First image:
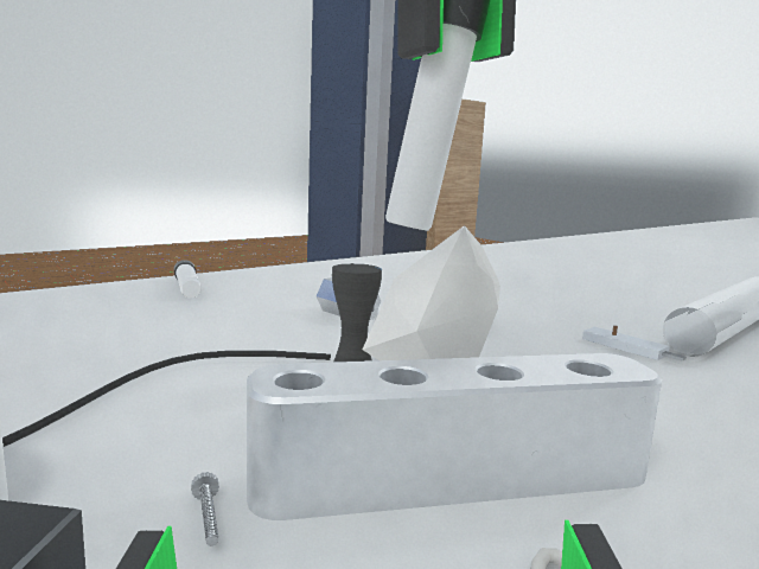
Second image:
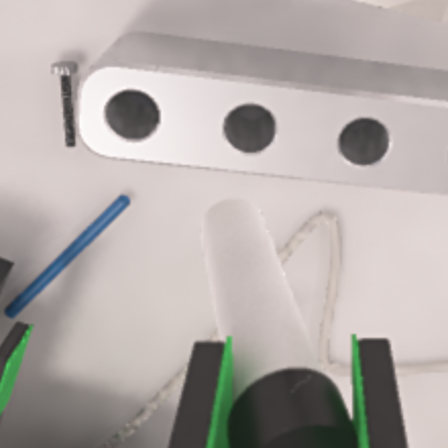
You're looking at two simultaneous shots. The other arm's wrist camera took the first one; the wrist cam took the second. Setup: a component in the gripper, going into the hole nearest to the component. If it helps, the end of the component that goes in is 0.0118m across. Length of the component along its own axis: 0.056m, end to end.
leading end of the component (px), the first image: (407, 225)
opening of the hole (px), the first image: (403, 375)
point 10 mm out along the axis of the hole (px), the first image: (405, 340)
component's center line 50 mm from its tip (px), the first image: (454, 22)
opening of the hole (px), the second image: (250, 129)
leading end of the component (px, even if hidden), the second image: (231, 224)
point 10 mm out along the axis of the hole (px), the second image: (249, 145)
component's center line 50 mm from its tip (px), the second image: (290, 434)
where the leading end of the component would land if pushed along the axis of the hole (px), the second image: (239, 140)
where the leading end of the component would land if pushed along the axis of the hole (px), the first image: (398, 379)

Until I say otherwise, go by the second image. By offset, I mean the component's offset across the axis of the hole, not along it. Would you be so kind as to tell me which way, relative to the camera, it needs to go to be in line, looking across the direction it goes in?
Toward the camera

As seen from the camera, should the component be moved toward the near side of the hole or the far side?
near

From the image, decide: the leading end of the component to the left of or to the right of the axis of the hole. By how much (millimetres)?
left, 2.3 mm

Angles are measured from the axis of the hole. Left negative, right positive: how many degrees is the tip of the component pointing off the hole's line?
-10.6°

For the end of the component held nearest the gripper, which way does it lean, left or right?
right

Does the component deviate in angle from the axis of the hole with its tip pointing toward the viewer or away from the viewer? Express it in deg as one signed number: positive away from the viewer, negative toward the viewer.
+1.1

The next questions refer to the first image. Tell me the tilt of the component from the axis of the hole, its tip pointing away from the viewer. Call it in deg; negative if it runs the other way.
-4.4

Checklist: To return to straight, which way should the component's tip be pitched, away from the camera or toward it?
The tip should be pitched 4.4° away from the camera.
